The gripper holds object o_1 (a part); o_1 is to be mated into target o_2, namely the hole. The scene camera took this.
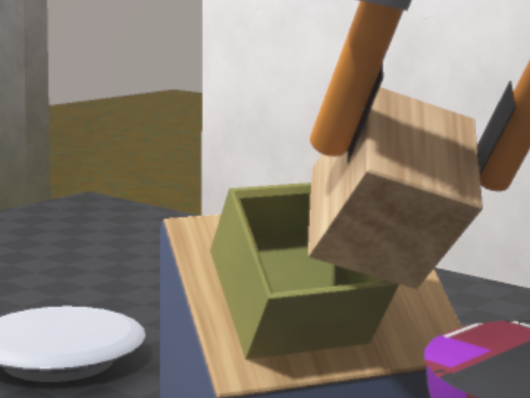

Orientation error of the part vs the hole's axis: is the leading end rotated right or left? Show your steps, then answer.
Leading end at (362, 228)
30 mm back along its center line: (398, 177)
If it were straight, that would be at (386, 172)
The difference has a component of 13.0 px right
At about 2.93 px/mm, that's 13.0 / 2.93 = 4.4 mm
Its tail end leans asin(4.4 / 30) = 8° that way, so its leading end points left
So: left

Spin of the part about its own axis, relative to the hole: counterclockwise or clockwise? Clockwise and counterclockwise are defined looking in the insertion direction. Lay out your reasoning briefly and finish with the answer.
Across its leading end, its midline runs from (311, 213) to (412, 244)
Matched to the hole, that would run from (313, 228) to (408, 228)
So it's rolled about 20° clockwise
So: clockwise

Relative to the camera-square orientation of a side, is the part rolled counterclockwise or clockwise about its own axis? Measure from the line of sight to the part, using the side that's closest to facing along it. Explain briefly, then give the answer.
Across its leading end, its midline runs from (311, 213) to (412, 244)
Square to the camera, that would run from (317, 196) to (407, 261)
So it's rolled about 26° counterclockwise
So: counterclockwise

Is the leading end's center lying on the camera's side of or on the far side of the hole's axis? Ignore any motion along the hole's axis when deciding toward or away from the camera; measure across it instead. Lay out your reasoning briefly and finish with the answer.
Leading end at (362, 228), hole at (312, 235)
Gap along the axis ≈ 3.7 mm
Pushed straight in, it lands at (359, 235)
Its miss has a component of 18.4 px away from the camera
Scale that way ≈ 2.01 px/mm
Offset = 18.4 / 2.01 = 9.2 mm
So: far side

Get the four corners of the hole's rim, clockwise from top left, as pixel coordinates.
(240, 194), (347, 186), (387, 277), (274, 289)

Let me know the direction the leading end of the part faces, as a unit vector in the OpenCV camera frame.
[-0.36, 0.65, 0.67]

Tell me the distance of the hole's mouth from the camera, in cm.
41.9 cm

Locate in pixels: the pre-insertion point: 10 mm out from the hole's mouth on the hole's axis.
(320, 217)

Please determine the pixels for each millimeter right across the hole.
2.8
